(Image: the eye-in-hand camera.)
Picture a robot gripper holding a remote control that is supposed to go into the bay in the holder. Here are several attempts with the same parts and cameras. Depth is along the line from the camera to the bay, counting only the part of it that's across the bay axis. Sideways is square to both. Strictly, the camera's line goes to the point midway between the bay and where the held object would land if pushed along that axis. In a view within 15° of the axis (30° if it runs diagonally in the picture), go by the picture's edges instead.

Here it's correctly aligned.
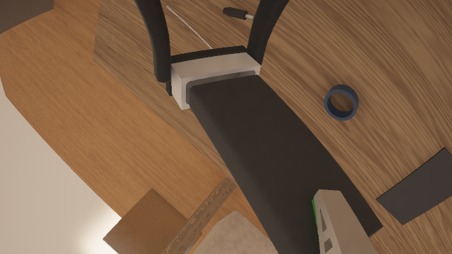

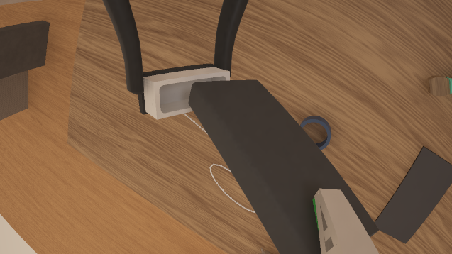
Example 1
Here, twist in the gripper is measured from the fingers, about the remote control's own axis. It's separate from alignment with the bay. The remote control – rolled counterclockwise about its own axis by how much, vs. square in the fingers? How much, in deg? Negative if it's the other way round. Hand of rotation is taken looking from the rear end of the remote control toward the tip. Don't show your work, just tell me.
-9
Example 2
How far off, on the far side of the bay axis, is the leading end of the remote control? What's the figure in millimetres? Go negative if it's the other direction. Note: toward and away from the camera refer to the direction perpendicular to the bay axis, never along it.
10.9
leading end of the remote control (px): (224, 91)

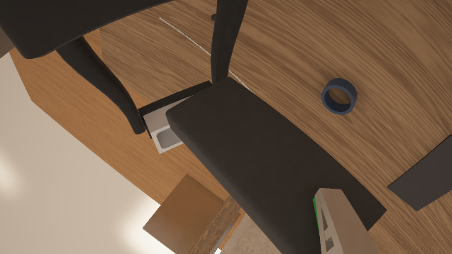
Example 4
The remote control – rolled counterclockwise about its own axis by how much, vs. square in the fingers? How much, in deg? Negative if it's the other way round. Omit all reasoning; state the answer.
12
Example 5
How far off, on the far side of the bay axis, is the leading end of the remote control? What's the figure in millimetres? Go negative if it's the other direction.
-22.8
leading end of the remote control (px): (201, 102)

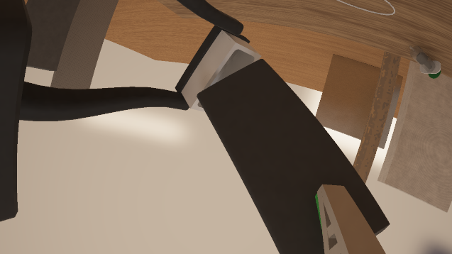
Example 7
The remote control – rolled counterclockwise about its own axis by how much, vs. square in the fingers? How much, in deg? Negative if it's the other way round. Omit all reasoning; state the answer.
27
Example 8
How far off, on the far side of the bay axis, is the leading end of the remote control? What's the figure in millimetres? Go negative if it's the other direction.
-2.9
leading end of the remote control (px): (233, 84)

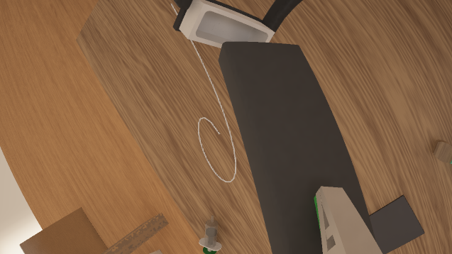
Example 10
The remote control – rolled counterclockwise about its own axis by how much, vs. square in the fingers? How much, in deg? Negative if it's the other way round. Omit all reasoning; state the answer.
-2
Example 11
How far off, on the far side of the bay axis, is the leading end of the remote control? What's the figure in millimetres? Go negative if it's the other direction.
6.0
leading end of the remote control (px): (259, 52)
